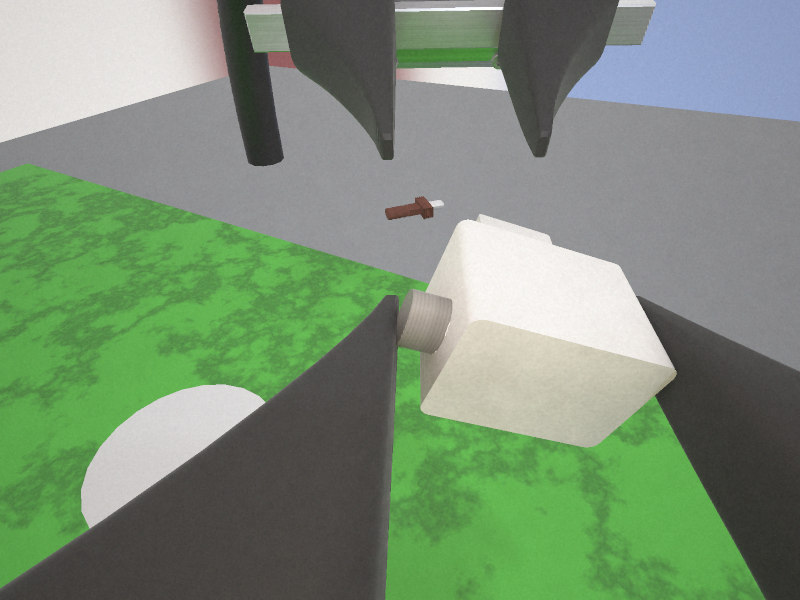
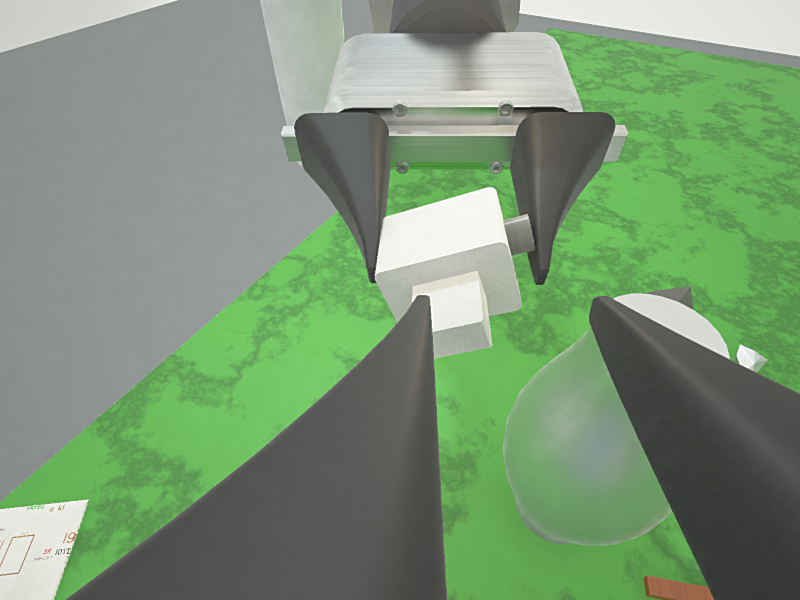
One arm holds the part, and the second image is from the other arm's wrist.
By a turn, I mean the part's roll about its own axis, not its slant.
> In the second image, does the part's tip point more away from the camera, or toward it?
toward
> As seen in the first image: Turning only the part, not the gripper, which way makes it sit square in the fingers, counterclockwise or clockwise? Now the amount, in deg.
counterclockwise, 19°
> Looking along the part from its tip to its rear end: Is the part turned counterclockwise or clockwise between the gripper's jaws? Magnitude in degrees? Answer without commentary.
counterclockwise, 19°
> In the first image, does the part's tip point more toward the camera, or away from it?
away
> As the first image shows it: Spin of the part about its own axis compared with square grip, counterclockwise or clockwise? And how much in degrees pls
clockwise, 19°
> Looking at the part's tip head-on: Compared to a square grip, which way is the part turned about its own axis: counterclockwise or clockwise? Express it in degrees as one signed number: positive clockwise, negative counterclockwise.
-19
